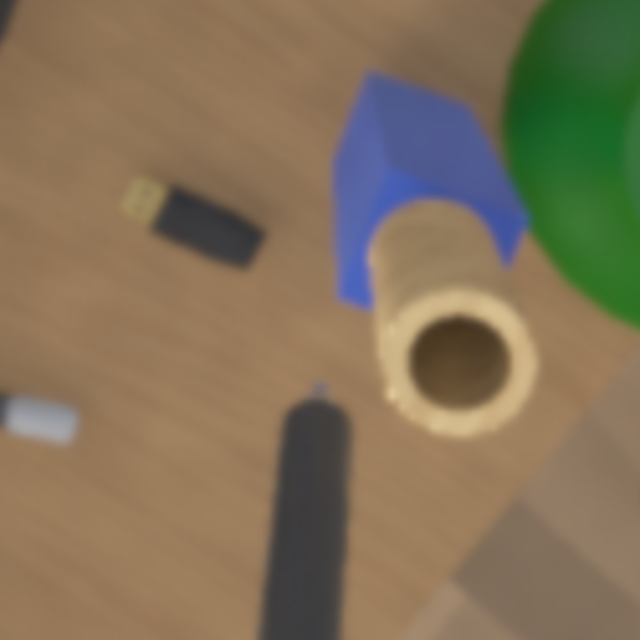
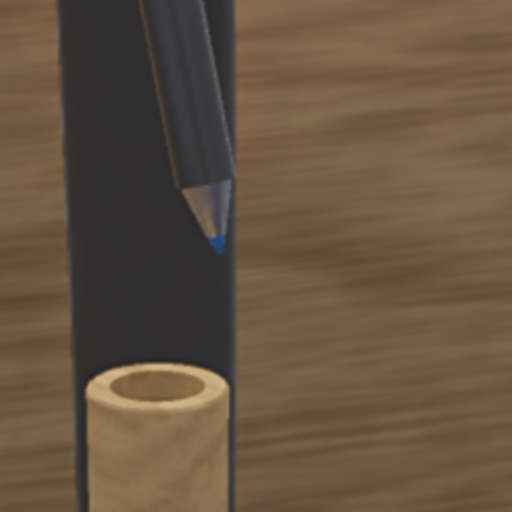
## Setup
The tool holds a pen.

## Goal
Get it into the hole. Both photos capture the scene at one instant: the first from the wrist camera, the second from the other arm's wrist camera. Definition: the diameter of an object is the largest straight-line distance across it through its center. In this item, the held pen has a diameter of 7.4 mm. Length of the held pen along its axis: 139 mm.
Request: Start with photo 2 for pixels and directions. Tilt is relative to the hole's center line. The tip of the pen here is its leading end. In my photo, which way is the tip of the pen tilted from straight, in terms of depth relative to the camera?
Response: Toward the camera

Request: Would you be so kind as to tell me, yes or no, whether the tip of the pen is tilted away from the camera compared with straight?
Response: No

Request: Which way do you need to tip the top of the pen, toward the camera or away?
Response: toward

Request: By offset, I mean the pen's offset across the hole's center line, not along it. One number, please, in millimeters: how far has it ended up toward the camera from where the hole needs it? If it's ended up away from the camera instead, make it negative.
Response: -13.0 mm

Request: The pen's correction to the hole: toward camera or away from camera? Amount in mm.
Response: Toward camera, 13.0 mm.

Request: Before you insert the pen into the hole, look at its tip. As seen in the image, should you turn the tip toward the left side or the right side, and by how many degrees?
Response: The left side, 11 degrees

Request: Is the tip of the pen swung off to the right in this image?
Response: Yes.

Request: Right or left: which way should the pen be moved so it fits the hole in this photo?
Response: left

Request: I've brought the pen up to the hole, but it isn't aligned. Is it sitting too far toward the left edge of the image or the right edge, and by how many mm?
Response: The right edge, 7.7 mm

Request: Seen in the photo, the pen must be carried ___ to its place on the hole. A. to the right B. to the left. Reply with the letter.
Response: B
